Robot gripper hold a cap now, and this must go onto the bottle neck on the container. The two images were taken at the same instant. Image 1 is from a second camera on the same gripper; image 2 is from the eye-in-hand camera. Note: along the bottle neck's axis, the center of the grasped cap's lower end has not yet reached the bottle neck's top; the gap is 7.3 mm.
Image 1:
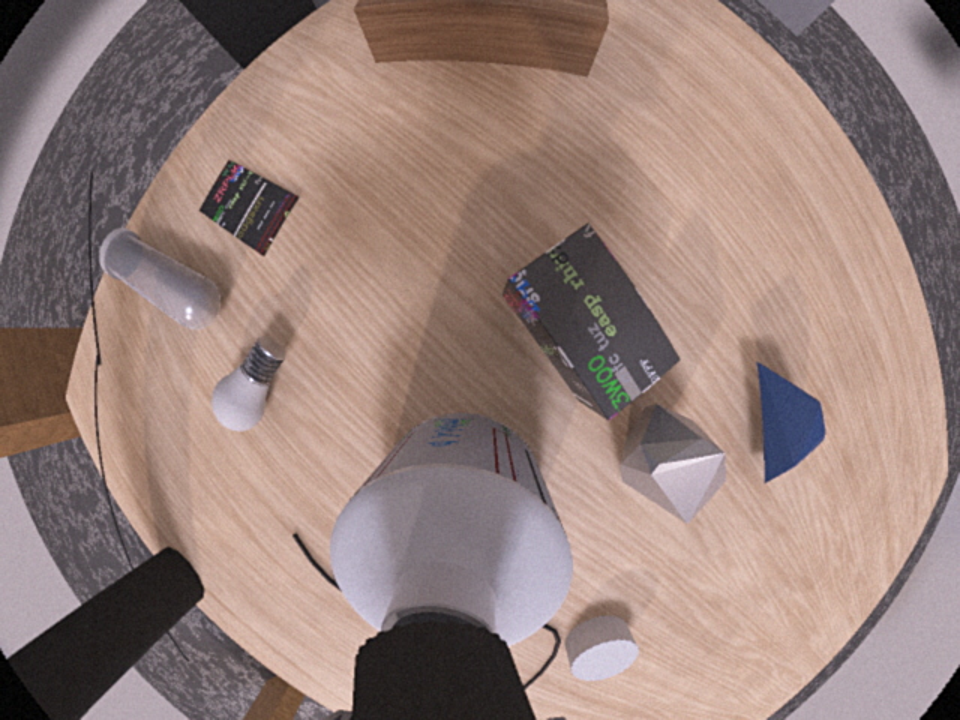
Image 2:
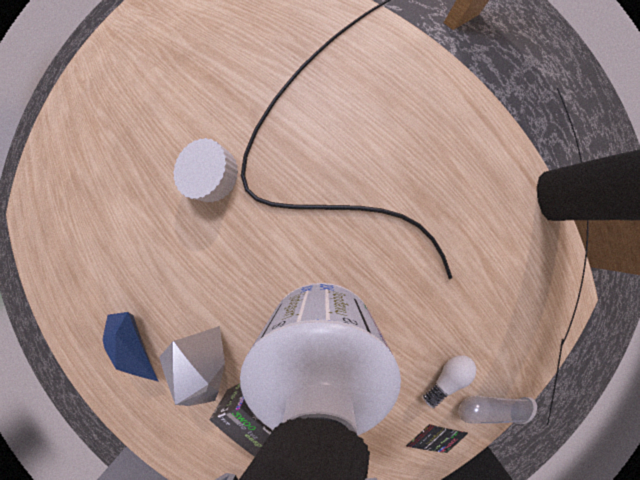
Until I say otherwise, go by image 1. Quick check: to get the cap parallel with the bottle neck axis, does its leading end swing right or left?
right
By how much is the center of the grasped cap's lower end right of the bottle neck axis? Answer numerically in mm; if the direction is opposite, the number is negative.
0.0
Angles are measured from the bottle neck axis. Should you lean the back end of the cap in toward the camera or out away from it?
toward
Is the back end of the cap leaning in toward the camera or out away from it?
away
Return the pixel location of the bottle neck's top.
x=437, y=643
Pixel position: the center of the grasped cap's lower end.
x=433, y=665
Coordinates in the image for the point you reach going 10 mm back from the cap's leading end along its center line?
x=439, y=701
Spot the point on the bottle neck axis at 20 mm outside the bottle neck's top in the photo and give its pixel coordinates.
x=426, y=710
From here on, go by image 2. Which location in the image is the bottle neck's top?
x=318, y=436
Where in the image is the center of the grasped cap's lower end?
x=318, y=451
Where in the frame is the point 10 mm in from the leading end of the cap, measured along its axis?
x=310, y=472
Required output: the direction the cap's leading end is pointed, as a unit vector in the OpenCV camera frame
[0.22, 0.05, 0.98]
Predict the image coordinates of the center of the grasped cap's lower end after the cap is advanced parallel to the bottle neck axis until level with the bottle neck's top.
x=318, y=436
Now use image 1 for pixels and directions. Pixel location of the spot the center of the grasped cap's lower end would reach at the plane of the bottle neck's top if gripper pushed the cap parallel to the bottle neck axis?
x=437, y=643
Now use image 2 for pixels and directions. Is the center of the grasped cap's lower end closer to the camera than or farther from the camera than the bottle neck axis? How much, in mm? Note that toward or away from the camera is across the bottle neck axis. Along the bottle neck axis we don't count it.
0.0 mm
